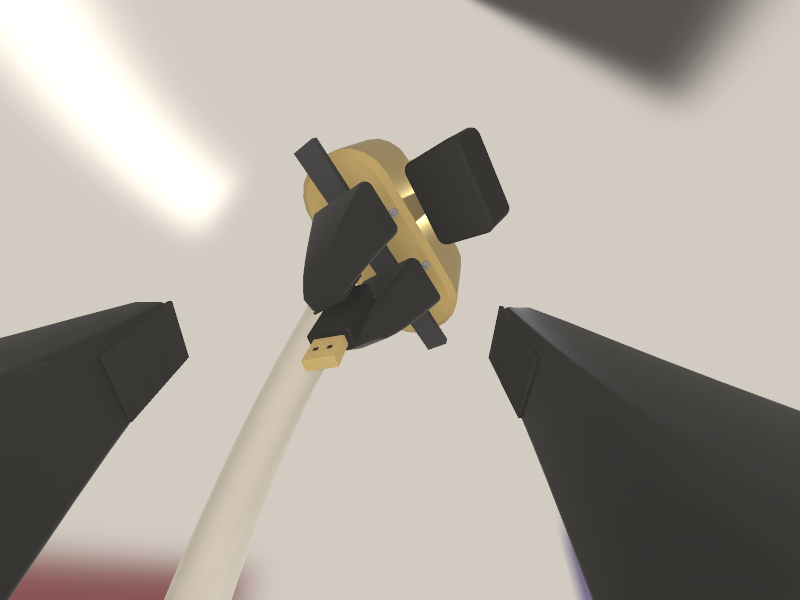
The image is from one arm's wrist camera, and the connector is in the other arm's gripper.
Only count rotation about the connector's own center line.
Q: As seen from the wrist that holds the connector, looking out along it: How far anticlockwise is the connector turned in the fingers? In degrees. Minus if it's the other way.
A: 16.3
